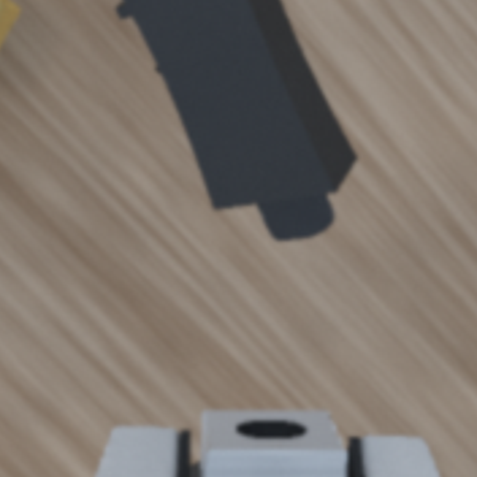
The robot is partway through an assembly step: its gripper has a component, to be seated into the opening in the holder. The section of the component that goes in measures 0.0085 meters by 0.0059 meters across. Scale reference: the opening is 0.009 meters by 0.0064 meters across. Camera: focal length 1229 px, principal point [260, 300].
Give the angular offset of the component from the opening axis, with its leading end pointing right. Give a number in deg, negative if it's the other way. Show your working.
Leading end at [303, 226]
20 mm back along its center line: [237, 77]
If it were straight, that would be at [311, 53]
The difference has a component of 71.7 px left
At about 8.94 px/mm, that's 71.7 / 8.94 = 8.0 mm
Its rear end leans asin(8.0 / 20) = 24° that way, so its leading end points right
Final answer: 24
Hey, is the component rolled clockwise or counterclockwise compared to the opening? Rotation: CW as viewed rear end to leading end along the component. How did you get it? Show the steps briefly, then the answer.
Across its leading end, its midline runs from [274, 230] to [332, 222]
Matched to the opening, that would run from [272, 239] to [334, 213]
So it's rolled about 33° clockwise
Final answer: clockwise
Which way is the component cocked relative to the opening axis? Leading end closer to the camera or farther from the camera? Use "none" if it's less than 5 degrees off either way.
farther
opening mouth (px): [271, 429]
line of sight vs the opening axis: 69 degrees
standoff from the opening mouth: 25.7 mm
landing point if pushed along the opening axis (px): [294, 430]
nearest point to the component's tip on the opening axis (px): [279, 225]
